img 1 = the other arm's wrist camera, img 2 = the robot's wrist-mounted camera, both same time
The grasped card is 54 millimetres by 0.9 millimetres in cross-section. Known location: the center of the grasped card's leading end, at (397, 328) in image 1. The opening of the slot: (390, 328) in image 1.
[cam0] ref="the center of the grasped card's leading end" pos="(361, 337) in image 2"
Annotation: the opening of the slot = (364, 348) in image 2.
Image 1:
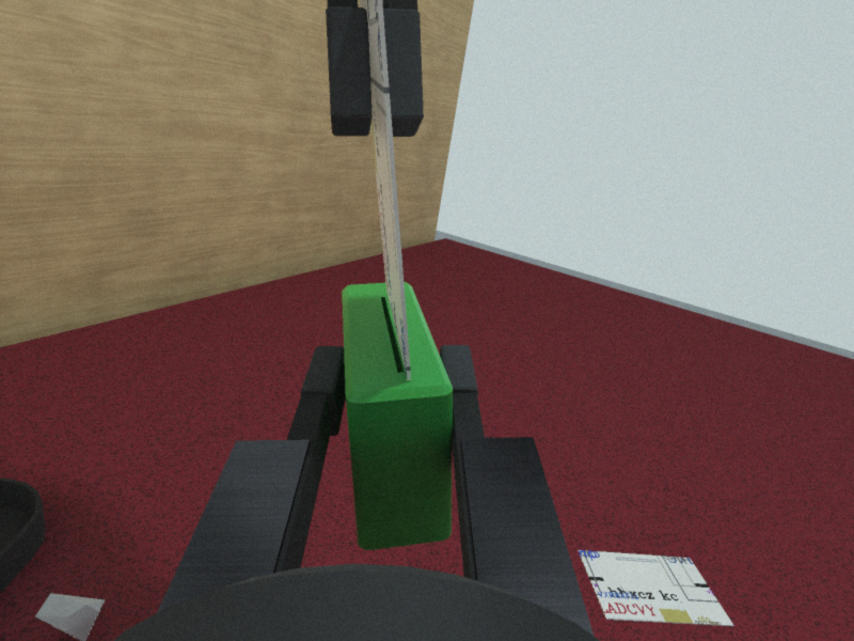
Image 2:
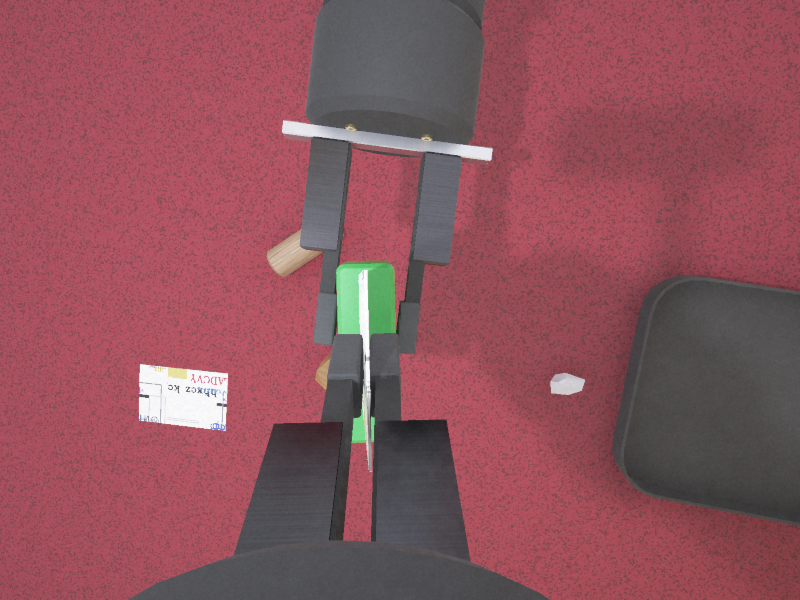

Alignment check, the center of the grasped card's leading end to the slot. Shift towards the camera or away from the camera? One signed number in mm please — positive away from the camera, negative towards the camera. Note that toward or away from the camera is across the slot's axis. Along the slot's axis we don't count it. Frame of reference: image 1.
5

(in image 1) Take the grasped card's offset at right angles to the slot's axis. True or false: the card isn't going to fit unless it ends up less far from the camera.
False

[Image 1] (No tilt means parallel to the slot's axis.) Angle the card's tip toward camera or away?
toward

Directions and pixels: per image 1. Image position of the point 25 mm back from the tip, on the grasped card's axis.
(389, 244)

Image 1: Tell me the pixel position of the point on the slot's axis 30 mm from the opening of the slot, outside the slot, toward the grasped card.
(386, 227)

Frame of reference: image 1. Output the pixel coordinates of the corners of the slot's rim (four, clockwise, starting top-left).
(380, 297), (385, 297), (403, 370), (397, 371)

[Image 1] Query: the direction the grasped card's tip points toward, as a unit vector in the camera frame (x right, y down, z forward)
[0.05, 0.88, 0.46]

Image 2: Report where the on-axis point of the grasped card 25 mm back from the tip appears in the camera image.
(362, 344)

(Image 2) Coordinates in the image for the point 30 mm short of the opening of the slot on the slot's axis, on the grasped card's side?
(363, 364)

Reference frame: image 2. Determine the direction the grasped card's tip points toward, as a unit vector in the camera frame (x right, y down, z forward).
[-0.10, -0.03, 0.99]

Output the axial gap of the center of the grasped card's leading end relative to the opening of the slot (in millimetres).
2

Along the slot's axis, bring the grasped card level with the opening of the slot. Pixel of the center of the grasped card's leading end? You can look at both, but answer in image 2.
(361, 336)

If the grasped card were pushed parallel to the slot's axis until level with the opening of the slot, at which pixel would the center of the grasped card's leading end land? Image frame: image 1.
(397, 335)
